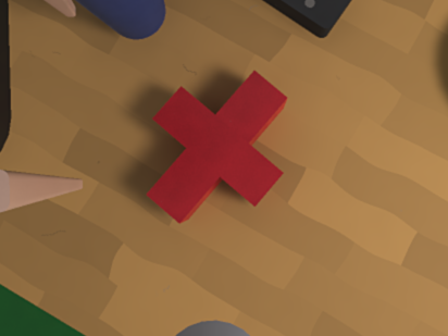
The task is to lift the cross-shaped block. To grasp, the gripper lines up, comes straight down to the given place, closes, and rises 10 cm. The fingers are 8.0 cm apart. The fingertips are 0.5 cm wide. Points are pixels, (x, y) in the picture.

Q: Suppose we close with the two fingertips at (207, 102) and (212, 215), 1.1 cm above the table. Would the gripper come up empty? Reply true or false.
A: false
